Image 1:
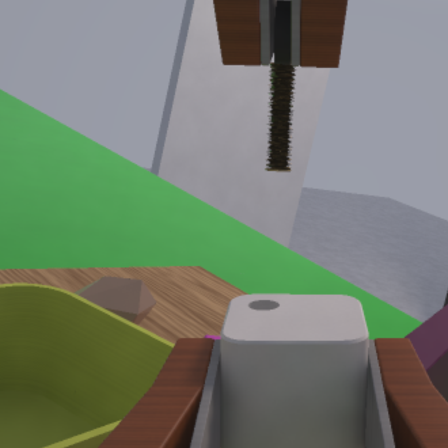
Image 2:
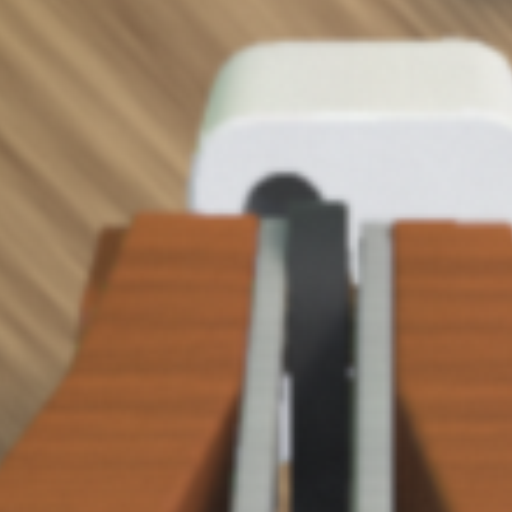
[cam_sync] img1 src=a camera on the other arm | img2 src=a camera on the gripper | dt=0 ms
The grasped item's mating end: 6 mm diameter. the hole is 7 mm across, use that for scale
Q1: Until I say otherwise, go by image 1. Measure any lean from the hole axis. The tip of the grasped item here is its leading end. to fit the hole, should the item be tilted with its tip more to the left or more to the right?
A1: right

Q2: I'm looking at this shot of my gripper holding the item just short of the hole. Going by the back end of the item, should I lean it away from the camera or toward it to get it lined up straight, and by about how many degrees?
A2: Toward the camera, 6°

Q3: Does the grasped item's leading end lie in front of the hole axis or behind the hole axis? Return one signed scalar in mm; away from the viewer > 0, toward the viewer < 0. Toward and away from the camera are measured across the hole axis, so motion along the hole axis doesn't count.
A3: 2.6

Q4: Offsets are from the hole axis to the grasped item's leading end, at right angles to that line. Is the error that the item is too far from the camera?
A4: Yes
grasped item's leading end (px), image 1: [278, 170]
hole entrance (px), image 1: [263, 305]
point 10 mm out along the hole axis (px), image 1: [264, 261]
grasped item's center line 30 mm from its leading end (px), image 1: [284, 31]
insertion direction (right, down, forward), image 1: [-0.03, 0.98, 0.17]
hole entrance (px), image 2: [283, 212]
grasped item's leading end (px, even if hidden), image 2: [311, 277]
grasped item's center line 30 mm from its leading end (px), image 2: [318, 362]
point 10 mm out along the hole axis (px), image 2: [280, 243]
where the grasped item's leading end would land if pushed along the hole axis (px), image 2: [317, 180]
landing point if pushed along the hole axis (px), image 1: [276, 301]

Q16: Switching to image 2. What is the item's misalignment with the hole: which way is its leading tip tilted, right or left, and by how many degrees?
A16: Left, 2 degrees

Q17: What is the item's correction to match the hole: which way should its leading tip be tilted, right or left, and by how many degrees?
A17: Right, 2 degrees

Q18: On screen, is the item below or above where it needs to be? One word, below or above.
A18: above

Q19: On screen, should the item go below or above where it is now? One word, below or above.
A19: below
